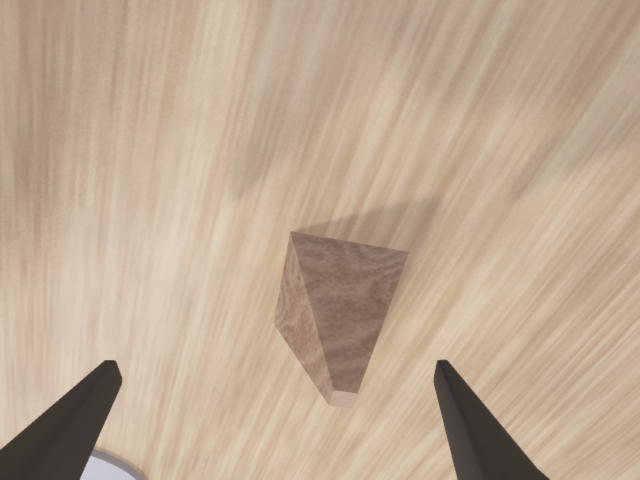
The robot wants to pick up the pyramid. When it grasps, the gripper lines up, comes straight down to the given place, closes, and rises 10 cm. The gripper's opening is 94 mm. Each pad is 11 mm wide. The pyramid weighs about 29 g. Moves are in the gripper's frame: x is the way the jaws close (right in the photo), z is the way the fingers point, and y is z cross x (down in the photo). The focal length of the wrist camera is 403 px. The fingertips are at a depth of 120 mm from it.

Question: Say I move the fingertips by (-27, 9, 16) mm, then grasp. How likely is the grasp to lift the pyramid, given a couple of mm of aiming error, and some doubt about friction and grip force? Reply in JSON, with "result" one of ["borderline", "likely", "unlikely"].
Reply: {"result": "unlikely"}
